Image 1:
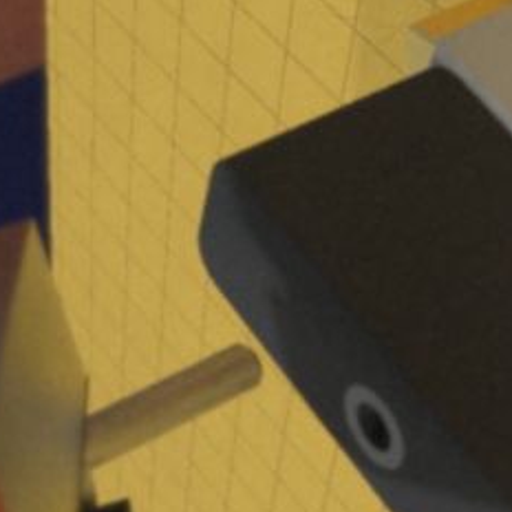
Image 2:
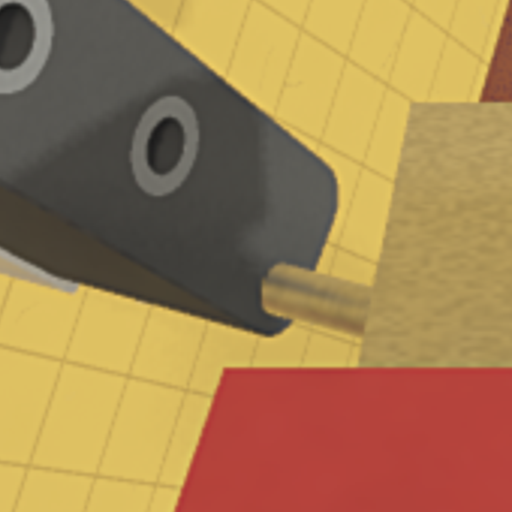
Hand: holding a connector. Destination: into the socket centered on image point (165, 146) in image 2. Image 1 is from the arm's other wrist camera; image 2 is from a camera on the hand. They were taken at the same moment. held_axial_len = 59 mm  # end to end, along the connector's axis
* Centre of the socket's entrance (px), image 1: (373, 427)
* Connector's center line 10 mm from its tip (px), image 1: (149, 413)
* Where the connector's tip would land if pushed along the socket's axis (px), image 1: (342, 317)
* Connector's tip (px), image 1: (252, 362)
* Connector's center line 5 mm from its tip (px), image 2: (323, 300)
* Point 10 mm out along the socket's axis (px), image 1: (278, 477)
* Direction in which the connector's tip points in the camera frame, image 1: [0.85, -0.41, 0.34]

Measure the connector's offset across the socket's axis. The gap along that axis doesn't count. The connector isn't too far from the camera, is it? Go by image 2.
Yes, it is.
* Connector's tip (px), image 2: (270, 286)
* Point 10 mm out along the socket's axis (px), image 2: (269, 170)
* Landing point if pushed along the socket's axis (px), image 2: (178, 262)

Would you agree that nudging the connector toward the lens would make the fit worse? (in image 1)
Yes
